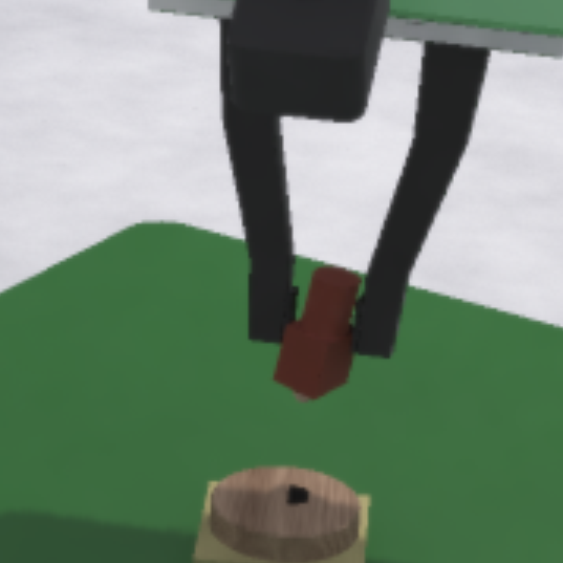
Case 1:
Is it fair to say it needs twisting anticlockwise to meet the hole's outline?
Yes

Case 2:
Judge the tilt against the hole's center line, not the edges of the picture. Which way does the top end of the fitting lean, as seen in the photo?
Right

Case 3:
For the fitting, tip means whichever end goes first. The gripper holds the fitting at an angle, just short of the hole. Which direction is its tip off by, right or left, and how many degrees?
Left, 9 degrees

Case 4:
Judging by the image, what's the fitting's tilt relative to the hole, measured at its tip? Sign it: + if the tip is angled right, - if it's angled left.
-9°

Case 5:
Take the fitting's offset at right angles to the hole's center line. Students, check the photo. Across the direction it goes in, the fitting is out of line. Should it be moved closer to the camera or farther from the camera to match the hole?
Closer

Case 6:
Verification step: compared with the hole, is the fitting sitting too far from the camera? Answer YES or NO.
YES

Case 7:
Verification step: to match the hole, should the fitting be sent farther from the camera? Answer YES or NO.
NO
